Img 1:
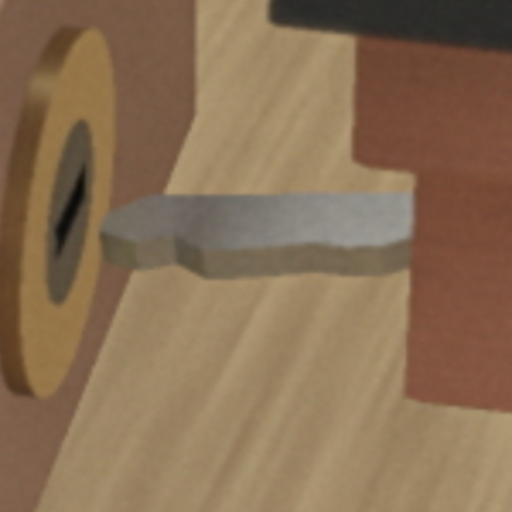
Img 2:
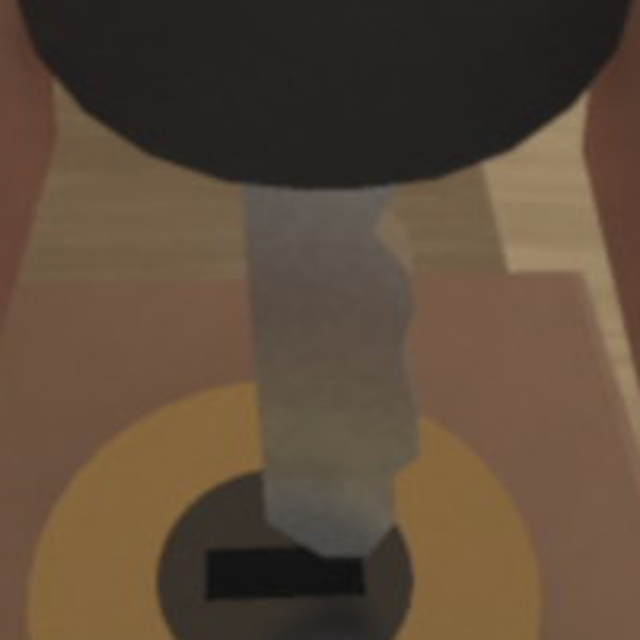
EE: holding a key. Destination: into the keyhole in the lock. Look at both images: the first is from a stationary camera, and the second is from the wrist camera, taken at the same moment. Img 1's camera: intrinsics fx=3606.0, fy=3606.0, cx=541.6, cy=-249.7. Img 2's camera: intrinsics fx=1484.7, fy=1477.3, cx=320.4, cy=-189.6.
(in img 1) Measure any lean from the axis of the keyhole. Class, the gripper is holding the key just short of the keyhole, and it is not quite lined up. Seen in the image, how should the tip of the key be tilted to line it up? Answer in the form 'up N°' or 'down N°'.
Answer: up 7°

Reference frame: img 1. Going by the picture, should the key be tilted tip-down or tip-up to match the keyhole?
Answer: tip-up

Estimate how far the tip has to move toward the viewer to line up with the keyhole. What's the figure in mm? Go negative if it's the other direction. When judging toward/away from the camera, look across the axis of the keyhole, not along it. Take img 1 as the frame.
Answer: -2.8

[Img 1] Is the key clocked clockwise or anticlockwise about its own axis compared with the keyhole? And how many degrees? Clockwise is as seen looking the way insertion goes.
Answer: Clockwise, 4 degrees

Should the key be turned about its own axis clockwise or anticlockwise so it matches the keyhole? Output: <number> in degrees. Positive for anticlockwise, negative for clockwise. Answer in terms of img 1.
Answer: 4

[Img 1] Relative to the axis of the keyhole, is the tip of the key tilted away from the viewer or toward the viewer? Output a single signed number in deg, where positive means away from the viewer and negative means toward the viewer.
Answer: 1

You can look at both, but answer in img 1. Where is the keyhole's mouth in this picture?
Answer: [69, 212]

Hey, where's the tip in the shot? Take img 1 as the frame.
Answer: [103, 237]

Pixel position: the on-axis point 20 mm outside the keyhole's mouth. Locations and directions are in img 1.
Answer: [335, 244]

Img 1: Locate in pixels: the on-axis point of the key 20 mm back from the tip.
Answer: [373, 236]

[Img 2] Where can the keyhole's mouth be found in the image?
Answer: [285, 572]

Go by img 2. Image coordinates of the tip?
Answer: [344, 533]

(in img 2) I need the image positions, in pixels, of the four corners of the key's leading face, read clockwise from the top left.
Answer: [322, 511], [366, 510], [367, 555], [322, 555]

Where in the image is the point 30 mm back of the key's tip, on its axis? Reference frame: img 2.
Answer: [329, 107]

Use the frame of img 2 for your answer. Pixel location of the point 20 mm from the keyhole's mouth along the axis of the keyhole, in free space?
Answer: [288, 284]

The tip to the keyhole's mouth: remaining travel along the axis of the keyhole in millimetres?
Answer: 3.4 mm

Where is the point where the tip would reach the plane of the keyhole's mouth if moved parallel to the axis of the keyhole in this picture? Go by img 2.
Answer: [343, 577]

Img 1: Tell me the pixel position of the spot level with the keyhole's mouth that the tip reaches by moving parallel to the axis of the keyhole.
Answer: [58, 232]
